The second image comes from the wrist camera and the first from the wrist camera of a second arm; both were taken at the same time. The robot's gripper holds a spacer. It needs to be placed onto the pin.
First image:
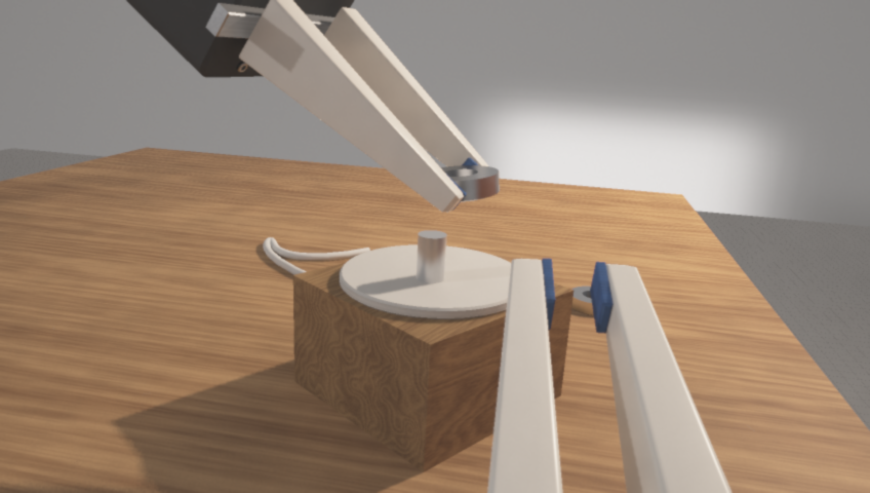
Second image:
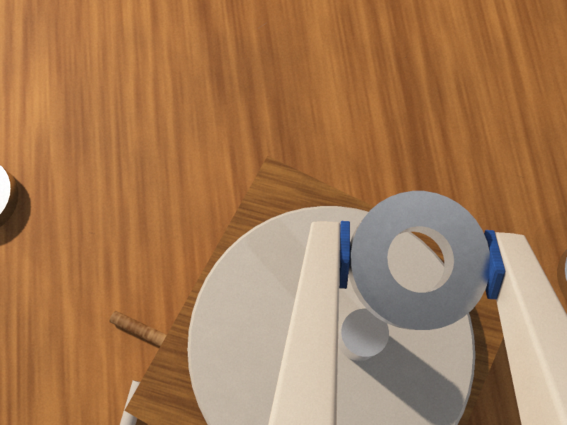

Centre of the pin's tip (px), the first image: (432, 234)
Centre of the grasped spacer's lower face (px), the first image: (460, 192)
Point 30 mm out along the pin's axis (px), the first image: (436, 164)
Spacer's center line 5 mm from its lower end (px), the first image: (460, 180)
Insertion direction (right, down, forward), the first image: [-0.05, 0.95, 0.30]
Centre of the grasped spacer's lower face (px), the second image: (413, 262)
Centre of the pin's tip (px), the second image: (365, 332)
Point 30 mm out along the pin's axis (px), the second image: (378, 318)
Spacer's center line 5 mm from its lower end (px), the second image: (417, 260)
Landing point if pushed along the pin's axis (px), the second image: (399, 279)
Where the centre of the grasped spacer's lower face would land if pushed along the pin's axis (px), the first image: (457, 244)
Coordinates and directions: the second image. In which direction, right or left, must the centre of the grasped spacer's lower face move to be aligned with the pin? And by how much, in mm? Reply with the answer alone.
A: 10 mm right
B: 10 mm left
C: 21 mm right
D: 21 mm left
B
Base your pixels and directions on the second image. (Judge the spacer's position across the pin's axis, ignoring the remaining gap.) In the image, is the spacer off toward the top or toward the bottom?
Top
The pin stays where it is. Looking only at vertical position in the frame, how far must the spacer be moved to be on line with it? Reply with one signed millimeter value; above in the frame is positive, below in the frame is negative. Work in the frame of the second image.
-14 mm
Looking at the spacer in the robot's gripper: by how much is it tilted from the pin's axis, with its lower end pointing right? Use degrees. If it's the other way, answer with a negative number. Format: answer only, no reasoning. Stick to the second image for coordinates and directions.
-2
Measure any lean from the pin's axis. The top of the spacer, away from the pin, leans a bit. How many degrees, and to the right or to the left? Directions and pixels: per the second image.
2° to the right
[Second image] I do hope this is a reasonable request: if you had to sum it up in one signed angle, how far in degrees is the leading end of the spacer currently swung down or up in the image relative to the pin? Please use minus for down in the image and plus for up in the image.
+6°
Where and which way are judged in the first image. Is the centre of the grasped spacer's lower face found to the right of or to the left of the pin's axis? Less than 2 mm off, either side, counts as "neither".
Right
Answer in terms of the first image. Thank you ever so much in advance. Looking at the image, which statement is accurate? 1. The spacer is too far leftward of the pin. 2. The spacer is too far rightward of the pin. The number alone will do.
2
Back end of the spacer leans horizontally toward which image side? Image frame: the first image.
Left
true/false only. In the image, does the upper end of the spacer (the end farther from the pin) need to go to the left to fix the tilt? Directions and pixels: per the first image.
false
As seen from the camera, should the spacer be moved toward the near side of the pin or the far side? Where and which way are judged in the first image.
far
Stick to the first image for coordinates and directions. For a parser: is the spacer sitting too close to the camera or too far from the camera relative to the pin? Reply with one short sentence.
It is too close to the camera.
